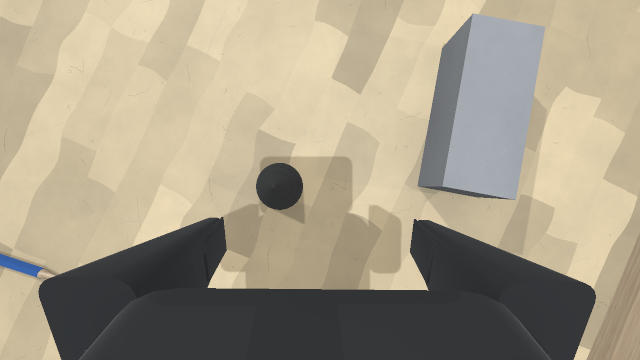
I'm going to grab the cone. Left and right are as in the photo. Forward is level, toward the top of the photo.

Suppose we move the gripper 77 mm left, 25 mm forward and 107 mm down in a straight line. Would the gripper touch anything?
Yes
